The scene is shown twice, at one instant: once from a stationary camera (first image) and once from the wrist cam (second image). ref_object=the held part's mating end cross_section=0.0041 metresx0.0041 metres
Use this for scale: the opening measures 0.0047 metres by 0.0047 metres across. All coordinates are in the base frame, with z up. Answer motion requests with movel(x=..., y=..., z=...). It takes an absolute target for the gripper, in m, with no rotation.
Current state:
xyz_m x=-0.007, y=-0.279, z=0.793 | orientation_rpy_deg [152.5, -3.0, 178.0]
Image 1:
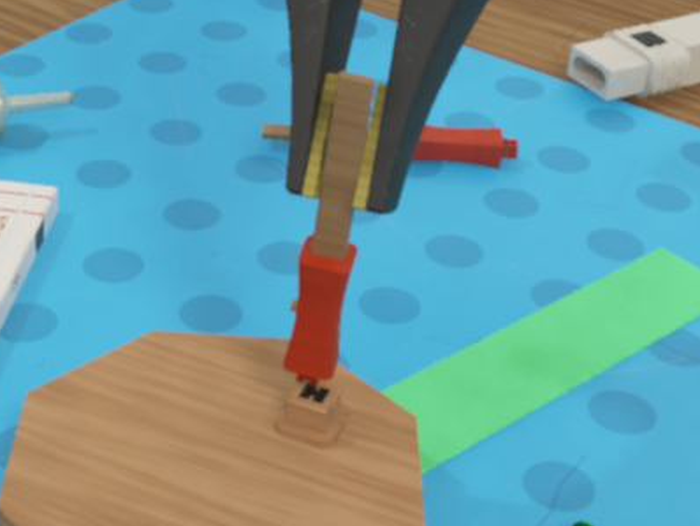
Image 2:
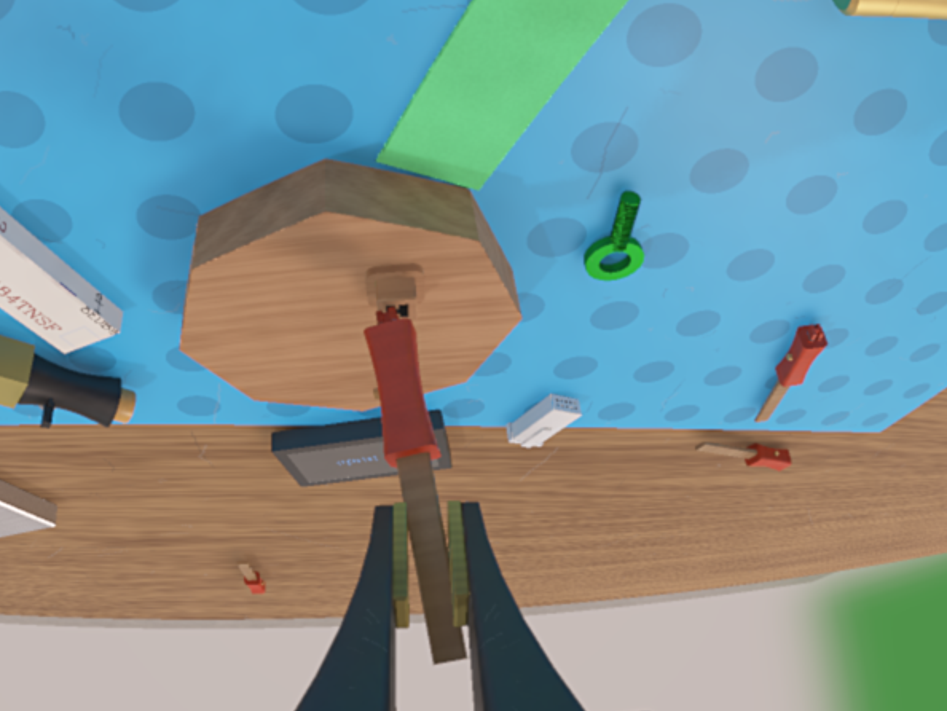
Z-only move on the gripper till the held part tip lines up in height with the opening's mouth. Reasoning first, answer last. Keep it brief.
Now at x=-0.007, y=-0.279, z=0.793
Move by x=0.000, y=0.000, z=-0.002
x: -0.007 + 0.000 = -0.007
y: -0.279 + 0.000 = -0.279
z: 0.793 - 0.002 = 0.791
So: movel(x=-0.007, y=-0.279, z=0.791)
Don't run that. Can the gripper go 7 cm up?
movel(x=-0.007, y=-0.279, z=0.863)
